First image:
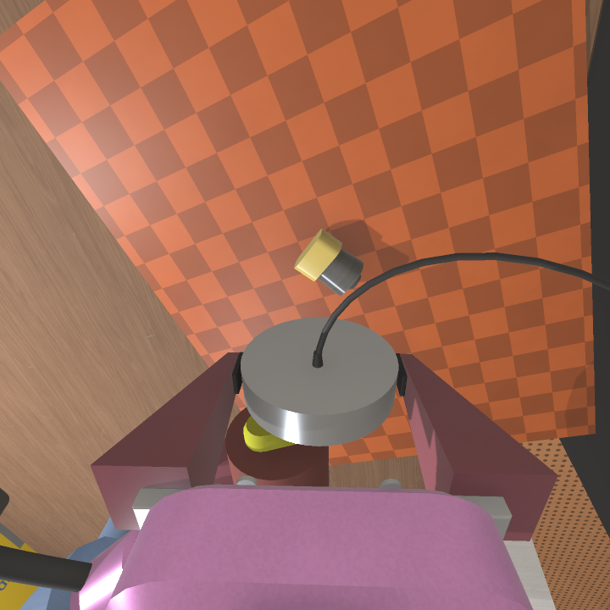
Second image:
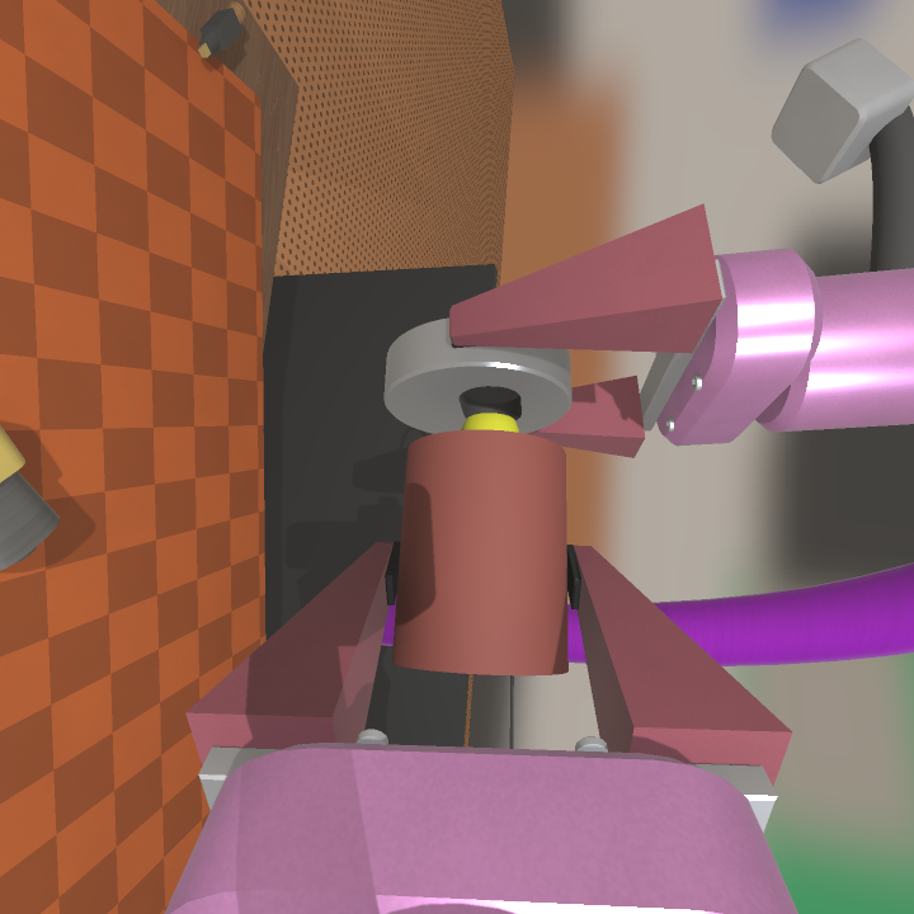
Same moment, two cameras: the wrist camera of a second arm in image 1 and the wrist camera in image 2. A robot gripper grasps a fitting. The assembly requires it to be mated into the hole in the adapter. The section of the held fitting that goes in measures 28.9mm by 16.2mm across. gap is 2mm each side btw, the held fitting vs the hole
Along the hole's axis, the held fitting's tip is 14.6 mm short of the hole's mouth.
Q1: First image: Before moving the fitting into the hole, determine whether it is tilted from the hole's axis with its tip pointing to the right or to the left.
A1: Left

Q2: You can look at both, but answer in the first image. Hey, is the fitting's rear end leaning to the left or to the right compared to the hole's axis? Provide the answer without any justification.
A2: Right

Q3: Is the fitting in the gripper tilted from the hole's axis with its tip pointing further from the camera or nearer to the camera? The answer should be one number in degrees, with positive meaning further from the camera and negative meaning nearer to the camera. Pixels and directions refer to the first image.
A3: -1

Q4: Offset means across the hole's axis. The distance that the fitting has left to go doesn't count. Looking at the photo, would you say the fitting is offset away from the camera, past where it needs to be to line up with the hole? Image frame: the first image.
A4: Yes

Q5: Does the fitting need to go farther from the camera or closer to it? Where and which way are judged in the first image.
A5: Closer to the camera, by 1.4 mm.

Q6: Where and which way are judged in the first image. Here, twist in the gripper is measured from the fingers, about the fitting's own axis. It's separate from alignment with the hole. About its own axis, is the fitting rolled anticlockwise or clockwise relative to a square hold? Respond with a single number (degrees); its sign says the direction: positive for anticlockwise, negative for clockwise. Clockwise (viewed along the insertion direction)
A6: -11

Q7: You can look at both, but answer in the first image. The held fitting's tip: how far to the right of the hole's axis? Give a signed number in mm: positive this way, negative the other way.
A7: -18.3

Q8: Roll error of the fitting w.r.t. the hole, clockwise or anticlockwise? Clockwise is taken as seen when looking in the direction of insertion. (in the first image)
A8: Clockwise

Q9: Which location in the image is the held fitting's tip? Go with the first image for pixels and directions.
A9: [275, 420]

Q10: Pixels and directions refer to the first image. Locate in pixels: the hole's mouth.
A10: [317, 395]

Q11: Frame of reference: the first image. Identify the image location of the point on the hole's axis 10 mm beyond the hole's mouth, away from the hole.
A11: [317, 412]

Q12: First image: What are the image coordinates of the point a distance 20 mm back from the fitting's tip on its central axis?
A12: [279, 450]

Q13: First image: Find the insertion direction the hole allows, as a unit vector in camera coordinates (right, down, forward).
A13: [-0.02, -0.88, -0.48]

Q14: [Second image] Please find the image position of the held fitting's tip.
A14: [486, 428]

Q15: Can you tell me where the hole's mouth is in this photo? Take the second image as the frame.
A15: [491, 407]

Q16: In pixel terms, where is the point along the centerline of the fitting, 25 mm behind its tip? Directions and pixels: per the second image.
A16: [484, 511]

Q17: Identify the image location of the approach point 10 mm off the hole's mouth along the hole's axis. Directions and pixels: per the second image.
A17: [491, 434]

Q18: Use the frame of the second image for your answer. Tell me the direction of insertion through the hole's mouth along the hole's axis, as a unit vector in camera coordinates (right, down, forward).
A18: [0.02, -0.95, 0.31]

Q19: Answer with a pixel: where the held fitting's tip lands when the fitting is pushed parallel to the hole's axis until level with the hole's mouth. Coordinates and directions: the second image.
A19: [487, 383]

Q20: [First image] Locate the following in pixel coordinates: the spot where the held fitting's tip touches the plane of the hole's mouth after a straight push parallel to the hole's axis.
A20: [273, 394]

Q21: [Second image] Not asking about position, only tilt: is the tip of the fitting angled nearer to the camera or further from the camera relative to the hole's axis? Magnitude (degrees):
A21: 2° nearer

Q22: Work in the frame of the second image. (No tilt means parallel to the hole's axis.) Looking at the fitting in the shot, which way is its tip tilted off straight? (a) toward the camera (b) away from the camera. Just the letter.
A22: a

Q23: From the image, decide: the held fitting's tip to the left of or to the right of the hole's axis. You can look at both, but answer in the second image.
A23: Left

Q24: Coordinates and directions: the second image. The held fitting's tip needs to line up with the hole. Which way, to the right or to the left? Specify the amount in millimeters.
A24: 1.4 mm right
